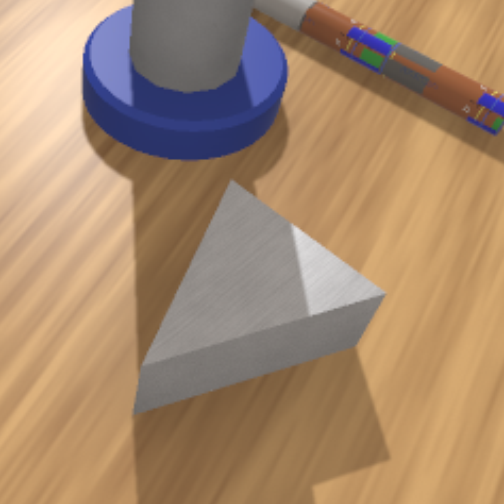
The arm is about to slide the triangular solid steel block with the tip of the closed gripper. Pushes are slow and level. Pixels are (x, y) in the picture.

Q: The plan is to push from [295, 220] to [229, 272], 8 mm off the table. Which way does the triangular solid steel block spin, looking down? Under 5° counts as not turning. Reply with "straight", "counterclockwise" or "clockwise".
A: counterclockwise
